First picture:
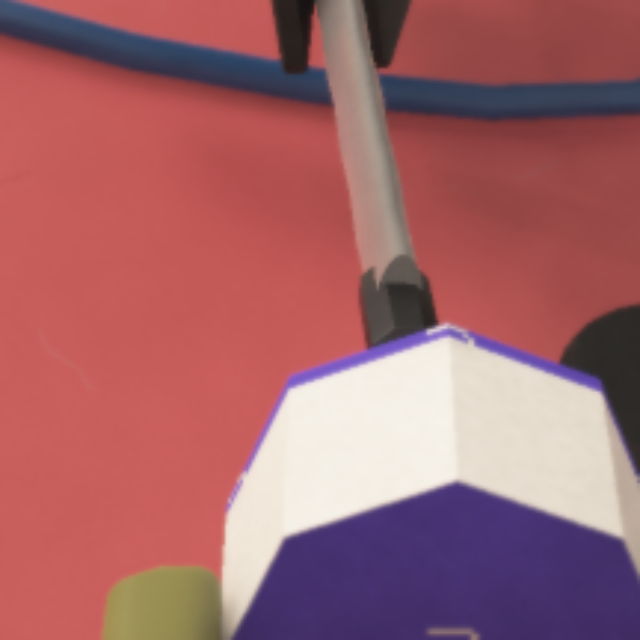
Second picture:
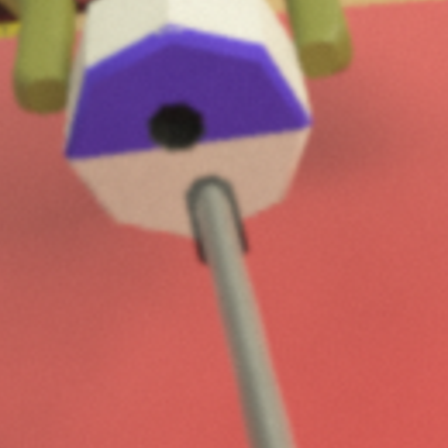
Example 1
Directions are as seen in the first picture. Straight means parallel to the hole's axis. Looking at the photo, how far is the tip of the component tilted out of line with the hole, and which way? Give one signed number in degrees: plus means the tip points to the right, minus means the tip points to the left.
5°
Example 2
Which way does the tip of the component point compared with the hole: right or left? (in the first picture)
Right
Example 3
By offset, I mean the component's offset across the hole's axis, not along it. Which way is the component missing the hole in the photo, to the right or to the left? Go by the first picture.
It's missing it to the left.
